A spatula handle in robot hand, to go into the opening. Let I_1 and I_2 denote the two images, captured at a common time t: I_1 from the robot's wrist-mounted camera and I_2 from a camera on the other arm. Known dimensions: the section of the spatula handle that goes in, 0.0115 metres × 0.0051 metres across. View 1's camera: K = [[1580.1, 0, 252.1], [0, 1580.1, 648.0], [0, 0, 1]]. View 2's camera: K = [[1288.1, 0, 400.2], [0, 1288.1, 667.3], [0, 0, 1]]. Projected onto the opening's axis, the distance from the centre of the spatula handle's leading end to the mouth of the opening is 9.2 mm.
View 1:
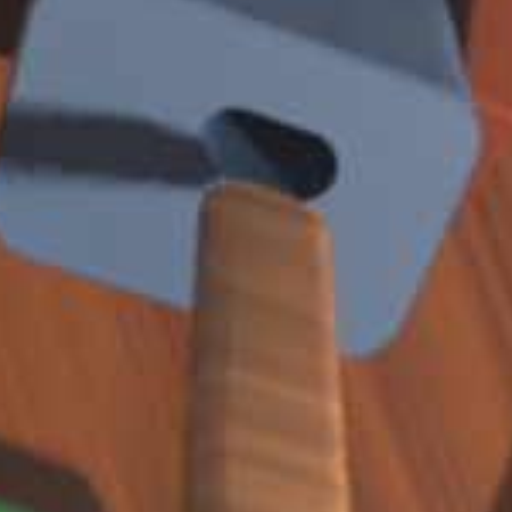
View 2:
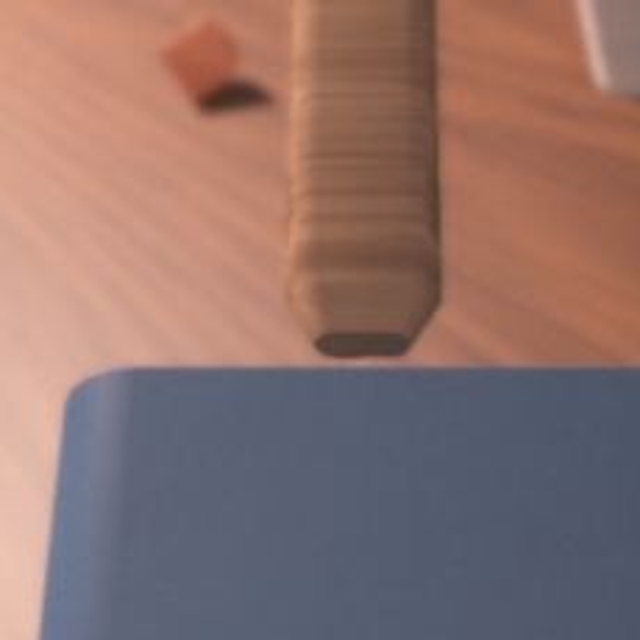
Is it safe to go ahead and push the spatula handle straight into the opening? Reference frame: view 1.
Yes. It's lined up and straight, so push it straight in.
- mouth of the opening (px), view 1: (268, 155)
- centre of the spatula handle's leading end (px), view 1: (263, 203)
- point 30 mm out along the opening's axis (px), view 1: (268, 312)
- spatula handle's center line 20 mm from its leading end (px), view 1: (263, 313)
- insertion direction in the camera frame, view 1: [0.01, -0.65, 0.76]
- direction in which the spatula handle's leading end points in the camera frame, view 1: [0.00, -0.65, 0.76]
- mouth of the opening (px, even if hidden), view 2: (356, 454)
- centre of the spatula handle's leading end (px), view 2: (362, 345)
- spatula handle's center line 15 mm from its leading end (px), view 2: (363, 178)
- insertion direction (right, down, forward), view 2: [0.00, 0.93, -0.36]
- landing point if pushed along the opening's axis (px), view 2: (361, 459)
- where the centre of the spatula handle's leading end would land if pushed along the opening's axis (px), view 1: (263, 160)
